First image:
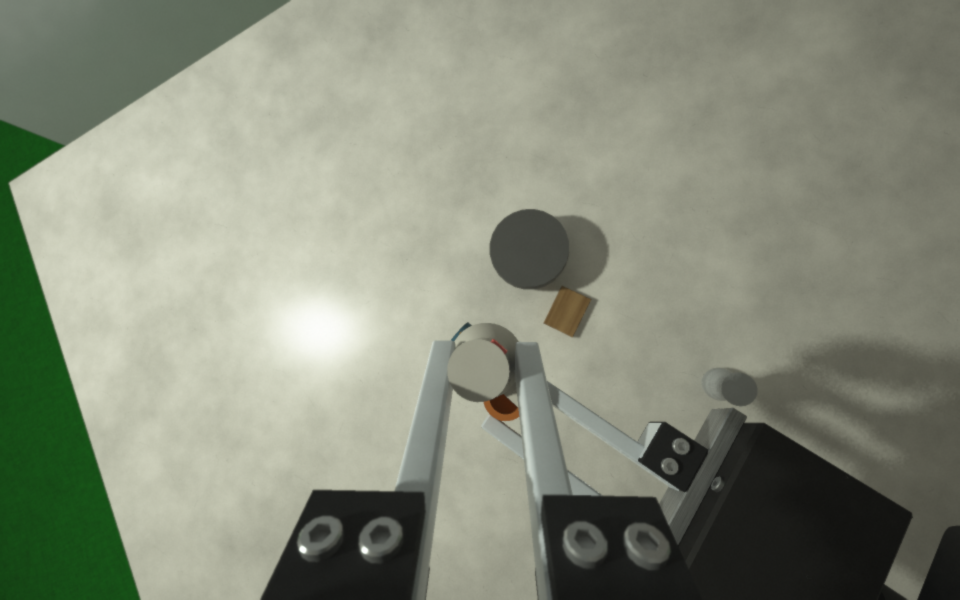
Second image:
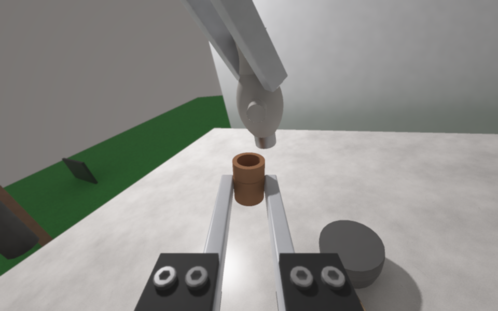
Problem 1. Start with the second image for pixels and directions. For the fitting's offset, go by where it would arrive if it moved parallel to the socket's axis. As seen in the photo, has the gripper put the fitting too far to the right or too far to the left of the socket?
It has put it too far to the right.

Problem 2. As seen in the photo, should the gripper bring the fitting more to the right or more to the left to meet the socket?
It should bring it more to the left.

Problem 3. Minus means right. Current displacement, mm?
-9.1 mm

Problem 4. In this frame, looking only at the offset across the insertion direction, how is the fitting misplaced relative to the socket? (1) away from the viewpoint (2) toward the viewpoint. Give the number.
1

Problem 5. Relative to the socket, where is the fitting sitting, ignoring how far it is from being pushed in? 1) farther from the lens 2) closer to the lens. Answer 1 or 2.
1

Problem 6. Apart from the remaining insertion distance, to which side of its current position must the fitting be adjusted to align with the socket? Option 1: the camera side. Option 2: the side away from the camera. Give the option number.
1

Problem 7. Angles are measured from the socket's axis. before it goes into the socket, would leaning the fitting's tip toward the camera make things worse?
no

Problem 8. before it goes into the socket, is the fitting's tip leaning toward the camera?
no

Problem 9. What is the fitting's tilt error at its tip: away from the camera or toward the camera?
The tip is off by 4° away from the camera.

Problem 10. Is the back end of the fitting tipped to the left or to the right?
left

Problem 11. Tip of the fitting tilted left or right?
Right

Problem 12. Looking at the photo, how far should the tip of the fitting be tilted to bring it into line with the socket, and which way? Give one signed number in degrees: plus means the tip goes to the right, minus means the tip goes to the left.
-9°
